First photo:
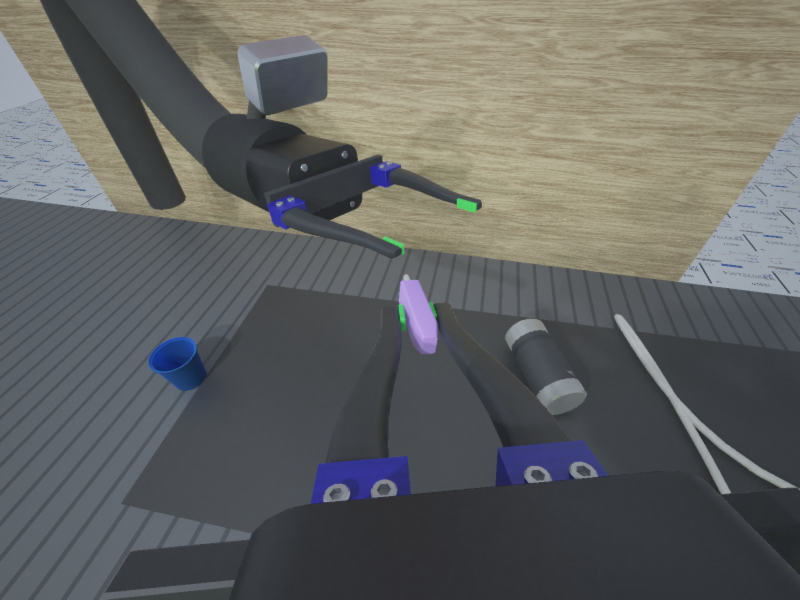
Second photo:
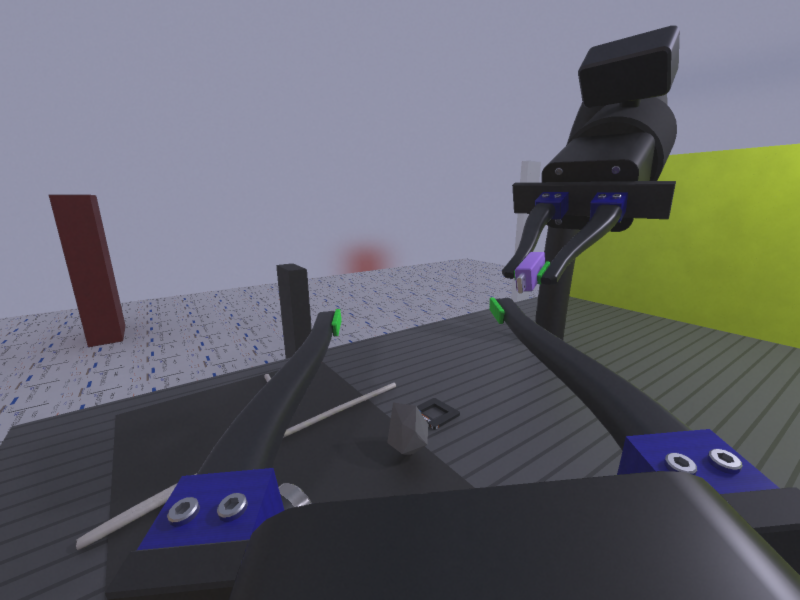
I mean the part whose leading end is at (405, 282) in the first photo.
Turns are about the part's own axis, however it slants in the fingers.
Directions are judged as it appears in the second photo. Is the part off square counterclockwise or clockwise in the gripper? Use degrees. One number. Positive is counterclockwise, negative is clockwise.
6
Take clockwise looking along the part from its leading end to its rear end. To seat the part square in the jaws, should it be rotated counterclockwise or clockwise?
Clockwise
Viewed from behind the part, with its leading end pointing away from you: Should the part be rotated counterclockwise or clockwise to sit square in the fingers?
Counterclockwise
